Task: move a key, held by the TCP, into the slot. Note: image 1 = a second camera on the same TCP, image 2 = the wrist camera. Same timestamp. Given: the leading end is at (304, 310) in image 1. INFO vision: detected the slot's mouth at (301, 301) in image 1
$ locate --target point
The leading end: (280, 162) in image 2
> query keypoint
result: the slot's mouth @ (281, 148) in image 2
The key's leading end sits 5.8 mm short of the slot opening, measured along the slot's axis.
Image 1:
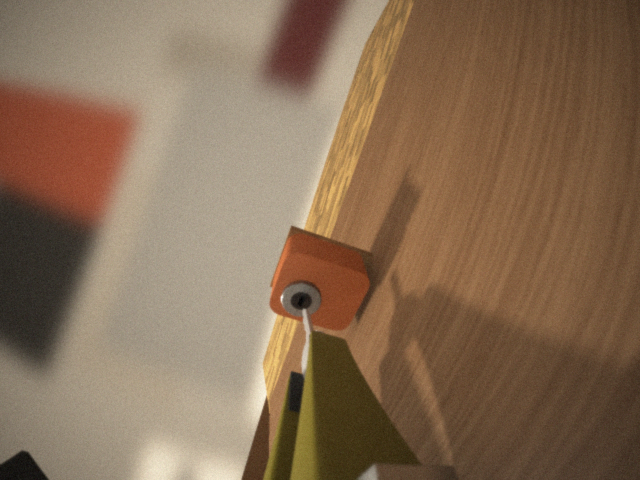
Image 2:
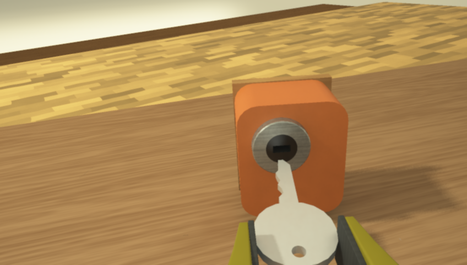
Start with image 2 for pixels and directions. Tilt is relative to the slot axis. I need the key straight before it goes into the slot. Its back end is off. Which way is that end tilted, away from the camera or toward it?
Away from the camera.
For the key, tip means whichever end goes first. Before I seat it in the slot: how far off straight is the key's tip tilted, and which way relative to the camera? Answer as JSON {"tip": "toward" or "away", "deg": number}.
{"tip": "toward", "deg": 8}
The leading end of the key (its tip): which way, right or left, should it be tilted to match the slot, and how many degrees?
Left, 3°
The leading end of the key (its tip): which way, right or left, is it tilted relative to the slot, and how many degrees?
Right, 3°
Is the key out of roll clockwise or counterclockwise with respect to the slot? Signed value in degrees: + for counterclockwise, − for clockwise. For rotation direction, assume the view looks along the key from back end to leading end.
-1
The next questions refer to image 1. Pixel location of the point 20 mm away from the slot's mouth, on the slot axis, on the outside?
(300, 323)
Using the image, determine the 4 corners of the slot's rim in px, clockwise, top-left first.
(300, 295), (305, 297), (301, 306), (296, 305)
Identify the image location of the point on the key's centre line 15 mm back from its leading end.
(308, 328)
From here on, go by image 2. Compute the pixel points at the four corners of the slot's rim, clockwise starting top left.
(272, 146), (290, 144), (290, 151), (272, 152)
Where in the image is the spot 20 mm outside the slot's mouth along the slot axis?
(290, 176)
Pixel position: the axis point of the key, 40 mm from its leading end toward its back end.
(297, 250)
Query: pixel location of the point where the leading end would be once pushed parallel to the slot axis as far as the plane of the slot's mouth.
(278, 155)
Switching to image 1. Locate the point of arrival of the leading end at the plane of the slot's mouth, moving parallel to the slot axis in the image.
(304, 304)
